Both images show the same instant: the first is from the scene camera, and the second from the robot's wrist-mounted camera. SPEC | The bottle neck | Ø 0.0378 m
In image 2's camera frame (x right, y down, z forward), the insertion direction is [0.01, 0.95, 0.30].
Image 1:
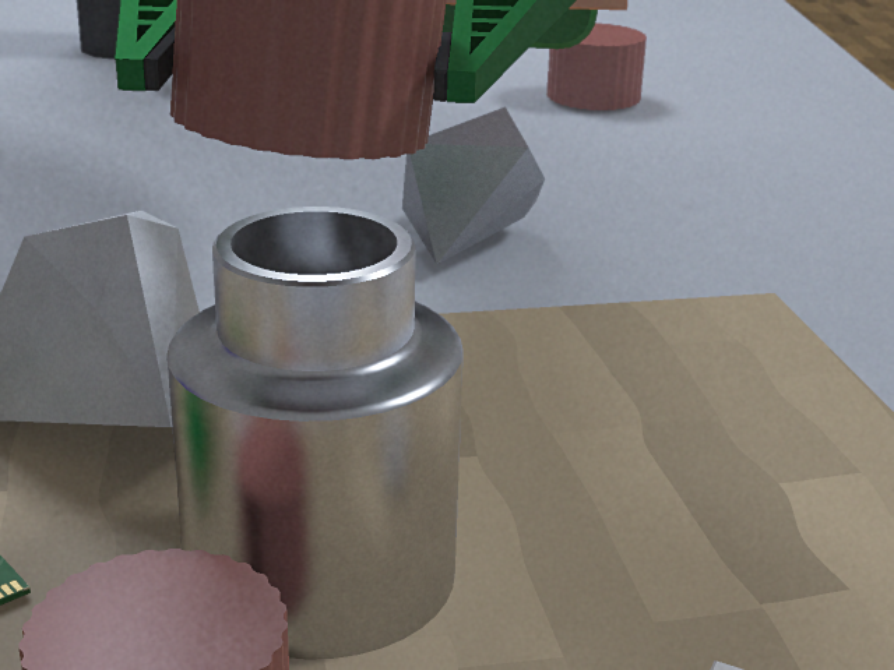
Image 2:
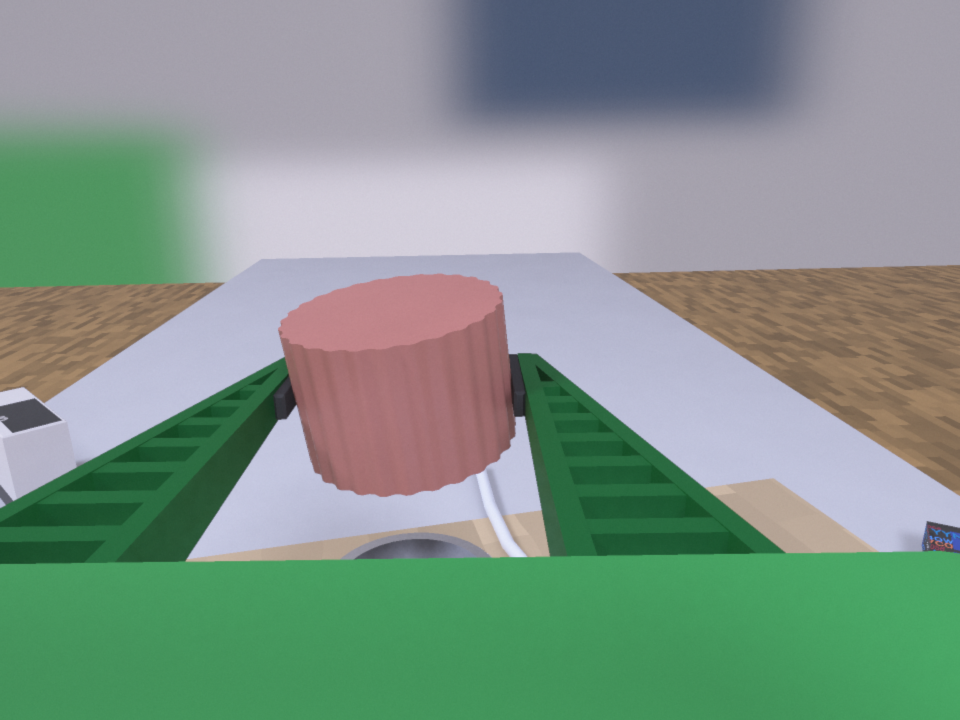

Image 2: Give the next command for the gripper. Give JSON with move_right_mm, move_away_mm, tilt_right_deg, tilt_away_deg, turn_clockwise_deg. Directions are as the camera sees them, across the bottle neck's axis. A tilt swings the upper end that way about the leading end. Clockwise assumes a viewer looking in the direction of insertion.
{"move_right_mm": -1.6, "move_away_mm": -12.9, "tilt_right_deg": 7, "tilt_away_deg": 5, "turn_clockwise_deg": 0}
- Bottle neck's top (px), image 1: (314, 241)
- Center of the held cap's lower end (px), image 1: (300, 126)
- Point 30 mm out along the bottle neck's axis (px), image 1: (311, 84)
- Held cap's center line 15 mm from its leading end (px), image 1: (309, 36)
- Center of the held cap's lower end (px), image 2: (414, 436)
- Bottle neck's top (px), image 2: (412, 580)
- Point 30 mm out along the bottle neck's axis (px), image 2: (406, 446)
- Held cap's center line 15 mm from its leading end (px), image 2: (402, 371)
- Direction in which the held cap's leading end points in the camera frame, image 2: [0.11, 0.91, 0.40]
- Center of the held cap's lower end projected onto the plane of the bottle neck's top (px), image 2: (418, 545)
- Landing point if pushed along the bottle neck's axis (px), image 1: (303, 269)

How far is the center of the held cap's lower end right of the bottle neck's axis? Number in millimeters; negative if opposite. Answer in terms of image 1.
-2.0

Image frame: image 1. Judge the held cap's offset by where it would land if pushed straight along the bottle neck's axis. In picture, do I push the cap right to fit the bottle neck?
Yes

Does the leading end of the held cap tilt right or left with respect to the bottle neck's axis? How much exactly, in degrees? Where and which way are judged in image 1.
7° left

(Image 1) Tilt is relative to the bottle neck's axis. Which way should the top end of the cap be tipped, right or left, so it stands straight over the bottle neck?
It should be tipped left.
